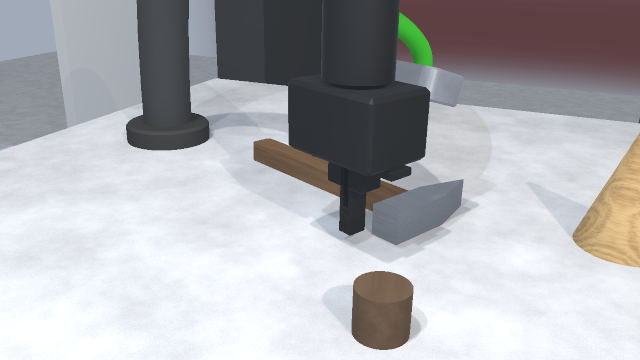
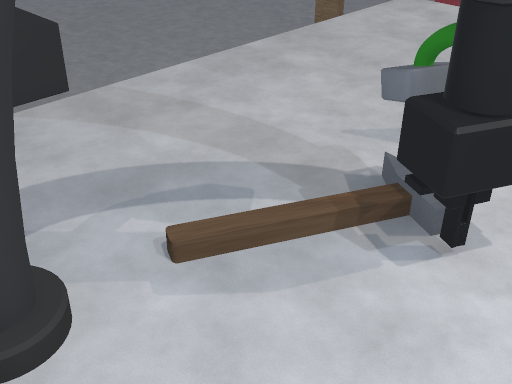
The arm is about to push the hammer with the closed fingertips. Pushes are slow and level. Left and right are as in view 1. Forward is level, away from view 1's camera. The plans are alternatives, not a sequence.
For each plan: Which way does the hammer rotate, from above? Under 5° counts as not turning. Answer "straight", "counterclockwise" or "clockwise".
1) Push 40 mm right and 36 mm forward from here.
straight
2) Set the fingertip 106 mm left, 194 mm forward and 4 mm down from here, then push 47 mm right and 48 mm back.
straight
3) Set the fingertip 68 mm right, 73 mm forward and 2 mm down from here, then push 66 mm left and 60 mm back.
counterclockwise
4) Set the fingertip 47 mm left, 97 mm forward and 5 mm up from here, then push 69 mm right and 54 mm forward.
clockwise
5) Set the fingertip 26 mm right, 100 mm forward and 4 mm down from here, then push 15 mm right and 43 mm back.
counterclockwise
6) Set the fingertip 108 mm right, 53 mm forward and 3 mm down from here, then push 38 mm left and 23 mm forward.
counterclockwise
